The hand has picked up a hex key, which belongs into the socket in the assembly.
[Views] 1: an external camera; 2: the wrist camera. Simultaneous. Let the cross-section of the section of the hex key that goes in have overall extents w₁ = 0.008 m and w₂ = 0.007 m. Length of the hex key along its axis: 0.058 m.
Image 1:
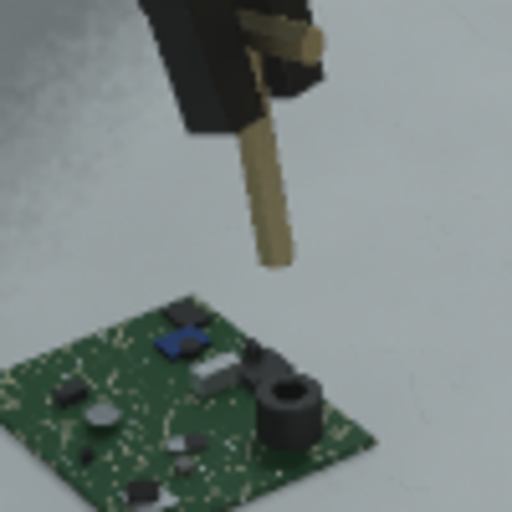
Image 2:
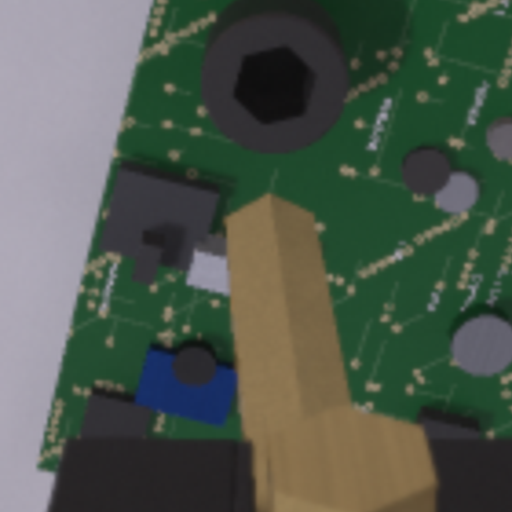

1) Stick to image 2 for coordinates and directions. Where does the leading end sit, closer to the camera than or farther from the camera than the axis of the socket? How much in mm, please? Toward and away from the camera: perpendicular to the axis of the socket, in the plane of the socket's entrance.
farther, 3 mm
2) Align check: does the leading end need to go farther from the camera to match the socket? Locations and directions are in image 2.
no
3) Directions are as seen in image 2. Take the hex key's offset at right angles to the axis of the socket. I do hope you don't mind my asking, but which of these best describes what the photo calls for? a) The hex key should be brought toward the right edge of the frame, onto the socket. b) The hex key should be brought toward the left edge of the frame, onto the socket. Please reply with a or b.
a
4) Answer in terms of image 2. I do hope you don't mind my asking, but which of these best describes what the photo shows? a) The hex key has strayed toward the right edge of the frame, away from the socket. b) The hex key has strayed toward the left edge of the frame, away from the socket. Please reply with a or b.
b
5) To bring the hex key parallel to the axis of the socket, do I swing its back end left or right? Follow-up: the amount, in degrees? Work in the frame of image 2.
left, 4°
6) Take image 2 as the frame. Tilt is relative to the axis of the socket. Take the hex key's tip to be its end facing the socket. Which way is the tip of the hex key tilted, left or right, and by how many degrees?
Left, 4 degrees
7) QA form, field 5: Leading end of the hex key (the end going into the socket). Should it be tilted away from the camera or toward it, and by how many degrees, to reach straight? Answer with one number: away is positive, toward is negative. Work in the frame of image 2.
7°
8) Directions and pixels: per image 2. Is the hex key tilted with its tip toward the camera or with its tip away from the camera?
It's tilted 7° with its tip toward the camera.
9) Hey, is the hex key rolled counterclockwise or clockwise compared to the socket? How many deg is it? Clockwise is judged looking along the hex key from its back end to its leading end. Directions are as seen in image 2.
counterclockwise, 16°
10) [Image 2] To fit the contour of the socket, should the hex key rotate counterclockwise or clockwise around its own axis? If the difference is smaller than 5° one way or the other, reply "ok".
clockwise
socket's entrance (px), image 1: (289, 390)
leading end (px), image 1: (277, 261)
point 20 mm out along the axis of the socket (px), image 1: (288, 312)
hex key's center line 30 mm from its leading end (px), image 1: (255, 133)
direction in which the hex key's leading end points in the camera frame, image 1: [0.12, 0.76, 0.63]
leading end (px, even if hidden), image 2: (269, 235)
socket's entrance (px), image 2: (274, 85)
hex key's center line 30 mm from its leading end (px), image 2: (302, 465)
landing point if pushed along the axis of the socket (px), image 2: (268, 115)
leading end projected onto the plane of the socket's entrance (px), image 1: (279, 384)
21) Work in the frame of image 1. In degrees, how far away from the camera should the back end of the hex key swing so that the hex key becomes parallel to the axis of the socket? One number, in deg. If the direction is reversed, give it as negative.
-1
